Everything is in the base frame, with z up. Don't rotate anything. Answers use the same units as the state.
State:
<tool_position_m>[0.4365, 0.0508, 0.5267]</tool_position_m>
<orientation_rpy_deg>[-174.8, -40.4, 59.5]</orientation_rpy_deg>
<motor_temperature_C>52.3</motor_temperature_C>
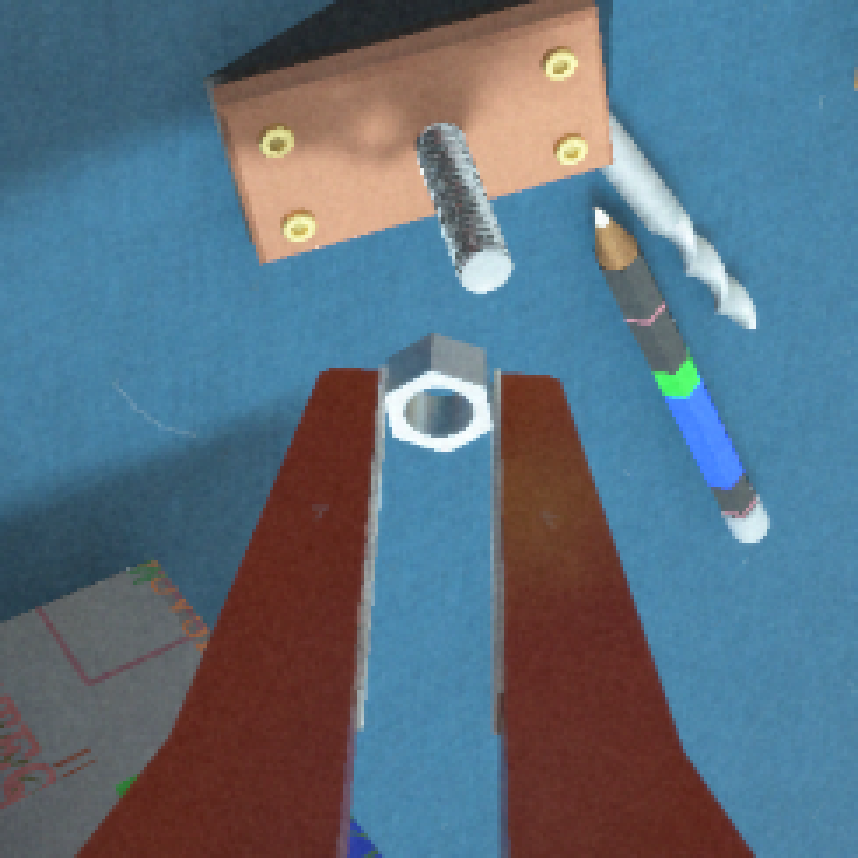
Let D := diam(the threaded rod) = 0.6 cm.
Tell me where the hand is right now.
[0.4365, 0.0508, 0.5267]
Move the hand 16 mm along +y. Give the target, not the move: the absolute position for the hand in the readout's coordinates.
[0.4365, 0.0668, 0.5267]
